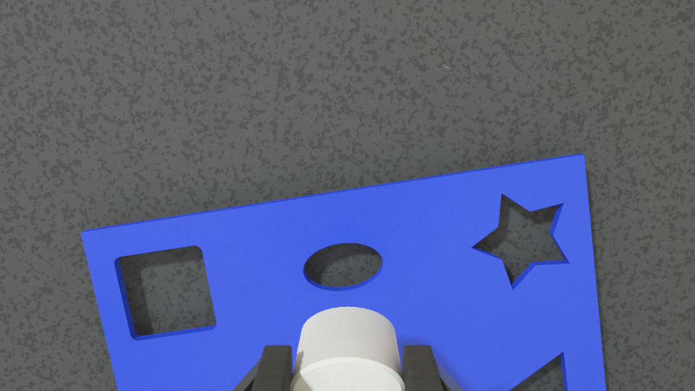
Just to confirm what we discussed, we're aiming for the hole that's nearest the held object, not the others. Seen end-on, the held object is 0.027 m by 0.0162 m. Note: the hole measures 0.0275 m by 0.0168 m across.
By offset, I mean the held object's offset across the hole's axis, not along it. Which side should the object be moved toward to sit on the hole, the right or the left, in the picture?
left

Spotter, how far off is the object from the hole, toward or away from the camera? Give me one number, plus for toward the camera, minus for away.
-9 mm

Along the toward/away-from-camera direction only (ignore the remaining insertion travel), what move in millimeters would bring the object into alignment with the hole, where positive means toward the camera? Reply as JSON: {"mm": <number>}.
{"mm": 9}

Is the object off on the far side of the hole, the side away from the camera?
Yes

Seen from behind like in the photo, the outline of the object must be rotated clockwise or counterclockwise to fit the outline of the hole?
counterclockwise

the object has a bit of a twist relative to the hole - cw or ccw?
cw

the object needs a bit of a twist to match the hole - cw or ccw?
ccw
